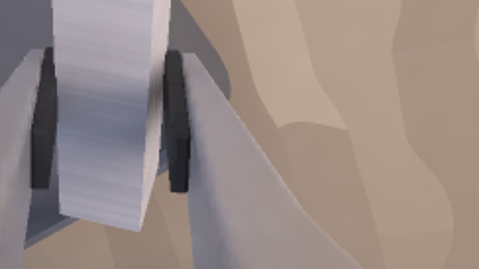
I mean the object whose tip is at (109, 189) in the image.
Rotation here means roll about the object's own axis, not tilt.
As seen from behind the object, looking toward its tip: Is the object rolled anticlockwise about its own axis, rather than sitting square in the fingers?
No
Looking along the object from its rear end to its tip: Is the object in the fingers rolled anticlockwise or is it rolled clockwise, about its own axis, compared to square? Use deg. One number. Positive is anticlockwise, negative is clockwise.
-13
